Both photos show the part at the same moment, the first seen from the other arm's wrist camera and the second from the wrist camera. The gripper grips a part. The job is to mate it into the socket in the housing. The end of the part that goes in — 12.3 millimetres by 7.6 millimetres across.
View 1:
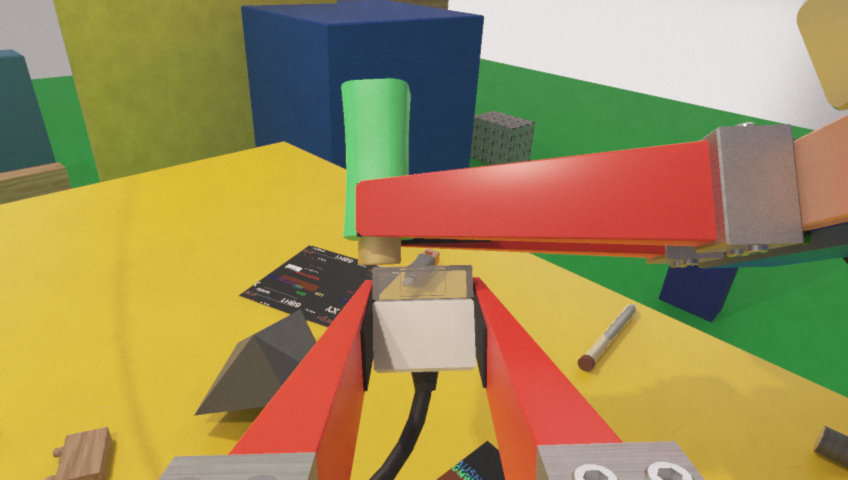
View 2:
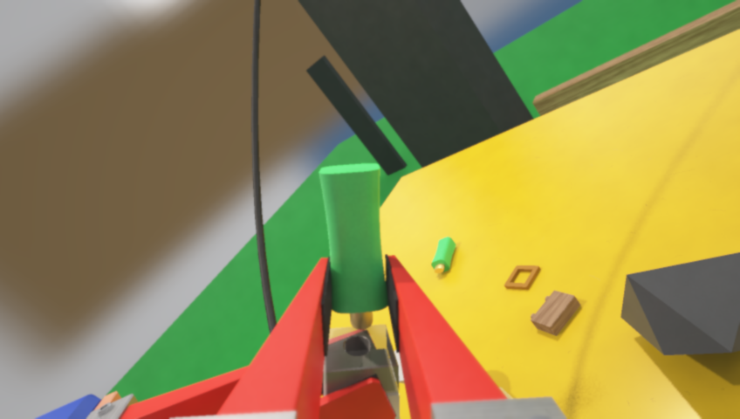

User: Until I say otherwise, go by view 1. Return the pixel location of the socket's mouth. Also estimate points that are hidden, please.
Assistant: (422, 268)
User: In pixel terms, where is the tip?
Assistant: (379, 264)
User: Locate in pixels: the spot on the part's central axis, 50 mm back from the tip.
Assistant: (376, 93)
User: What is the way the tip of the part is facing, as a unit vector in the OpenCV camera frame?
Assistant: [0.02, 1.00, -0.08]
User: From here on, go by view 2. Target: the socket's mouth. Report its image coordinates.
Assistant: (357, 345)
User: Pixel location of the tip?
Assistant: (361, 321)
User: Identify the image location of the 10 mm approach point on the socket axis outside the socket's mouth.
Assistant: (355, 314)
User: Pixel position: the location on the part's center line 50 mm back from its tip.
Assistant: (349, 169)
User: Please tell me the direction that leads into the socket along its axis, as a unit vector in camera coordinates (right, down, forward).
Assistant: [0.03, 0.98, 0.21]
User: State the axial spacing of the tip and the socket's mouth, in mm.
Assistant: 1.8 mm
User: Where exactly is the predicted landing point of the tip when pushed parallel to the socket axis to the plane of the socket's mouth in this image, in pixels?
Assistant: (361, 326)
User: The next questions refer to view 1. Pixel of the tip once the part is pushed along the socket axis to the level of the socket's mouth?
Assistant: (379, 270)
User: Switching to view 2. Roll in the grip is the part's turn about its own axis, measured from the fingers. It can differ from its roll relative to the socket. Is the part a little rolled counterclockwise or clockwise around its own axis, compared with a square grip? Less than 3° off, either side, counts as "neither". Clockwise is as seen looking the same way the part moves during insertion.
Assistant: neither
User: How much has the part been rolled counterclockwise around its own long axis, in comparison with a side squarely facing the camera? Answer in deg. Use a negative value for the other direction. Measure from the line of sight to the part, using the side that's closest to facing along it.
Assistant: -1
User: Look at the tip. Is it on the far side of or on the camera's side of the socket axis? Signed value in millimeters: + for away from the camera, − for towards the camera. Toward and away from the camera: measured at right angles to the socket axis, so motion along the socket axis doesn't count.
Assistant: 12.2
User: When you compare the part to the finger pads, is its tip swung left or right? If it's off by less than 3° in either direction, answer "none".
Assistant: none
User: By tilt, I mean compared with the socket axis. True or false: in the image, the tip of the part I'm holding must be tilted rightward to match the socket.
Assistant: False
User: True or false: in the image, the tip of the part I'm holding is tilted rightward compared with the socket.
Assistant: True
